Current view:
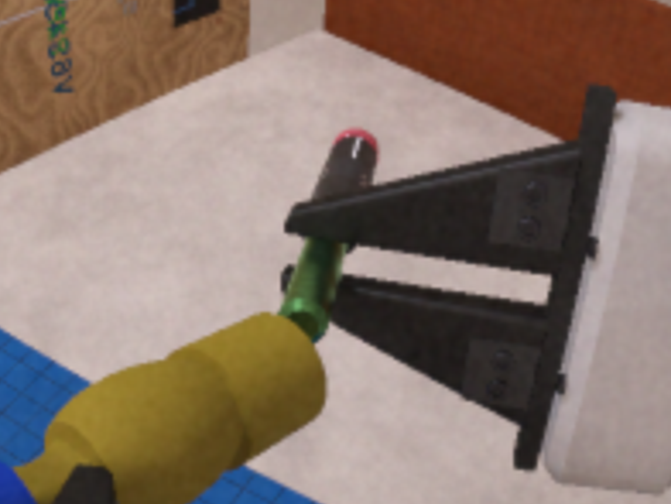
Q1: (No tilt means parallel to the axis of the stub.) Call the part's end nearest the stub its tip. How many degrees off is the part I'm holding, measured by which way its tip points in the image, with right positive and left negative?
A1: 30.4°
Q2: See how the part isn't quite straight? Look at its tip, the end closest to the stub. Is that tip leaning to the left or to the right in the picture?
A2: Right
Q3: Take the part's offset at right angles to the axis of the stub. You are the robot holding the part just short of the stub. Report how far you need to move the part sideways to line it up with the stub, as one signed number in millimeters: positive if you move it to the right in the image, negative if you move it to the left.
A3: +1.4 mm
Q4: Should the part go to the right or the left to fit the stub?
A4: It should go to the right.
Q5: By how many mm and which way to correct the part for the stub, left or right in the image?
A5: 1.4 mm right
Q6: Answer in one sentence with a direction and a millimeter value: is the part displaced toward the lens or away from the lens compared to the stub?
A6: It is displaced 1.6 mm away from the lens.
